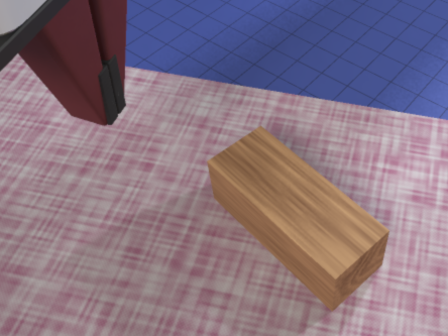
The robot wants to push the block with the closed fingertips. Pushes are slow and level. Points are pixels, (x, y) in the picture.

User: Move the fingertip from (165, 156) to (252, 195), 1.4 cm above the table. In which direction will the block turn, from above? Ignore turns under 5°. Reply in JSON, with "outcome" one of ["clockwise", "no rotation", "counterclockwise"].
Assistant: {"outcome": "no rotation"}
